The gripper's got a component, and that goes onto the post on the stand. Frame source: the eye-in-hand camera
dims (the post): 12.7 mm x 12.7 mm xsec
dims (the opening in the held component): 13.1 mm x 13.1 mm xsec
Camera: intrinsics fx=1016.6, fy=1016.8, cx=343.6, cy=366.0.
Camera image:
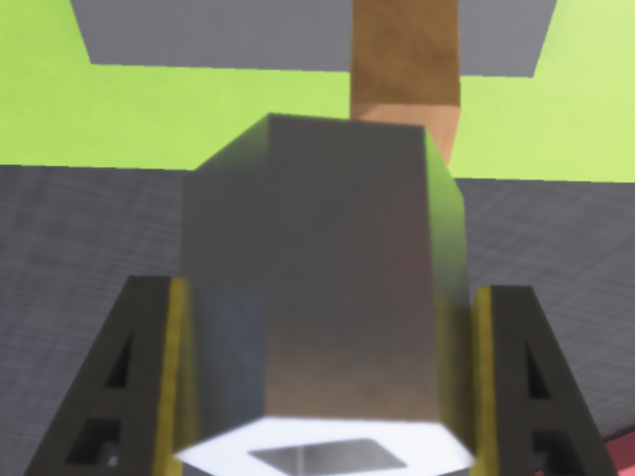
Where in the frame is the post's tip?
[402, 136]
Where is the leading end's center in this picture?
[326, 185]
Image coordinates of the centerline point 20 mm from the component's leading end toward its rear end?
[328, 356]
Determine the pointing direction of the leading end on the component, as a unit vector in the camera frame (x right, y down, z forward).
[-0.02, -0.94, 0.33]
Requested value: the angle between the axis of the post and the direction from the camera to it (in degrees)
56
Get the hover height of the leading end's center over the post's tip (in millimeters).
11
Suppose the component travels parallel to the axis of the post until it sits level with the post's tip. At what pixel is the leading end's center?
[328, 103]
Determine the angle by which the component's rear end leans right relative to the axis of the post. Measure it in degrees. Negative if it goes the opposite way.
+2
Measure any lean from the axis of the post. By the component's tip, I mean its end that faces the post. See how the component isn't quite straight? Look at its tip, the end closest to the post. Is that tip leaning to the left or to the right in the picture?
Left
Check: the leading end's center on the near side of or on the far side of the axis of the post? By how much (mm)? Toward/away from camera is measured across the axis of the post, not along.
6 mm to the near side
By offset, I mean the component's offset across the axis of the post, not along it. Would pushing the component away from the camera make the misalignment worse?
No
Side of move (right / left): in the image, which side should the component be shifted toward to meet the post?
Right
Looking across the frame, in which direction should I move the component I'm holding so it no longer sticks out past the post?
To the right.
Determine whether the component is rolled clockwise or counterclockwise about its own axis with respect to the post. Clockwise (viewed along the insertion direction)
Counterclockwise
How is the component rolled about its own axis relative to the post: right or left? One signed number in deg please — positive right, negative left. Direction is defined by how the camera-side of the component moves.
-22
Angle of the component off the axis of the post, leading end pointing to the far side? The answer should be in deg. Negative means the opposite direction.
-2
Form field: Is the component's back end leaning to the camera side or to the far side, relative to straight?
The back end leans 2° to the far side.
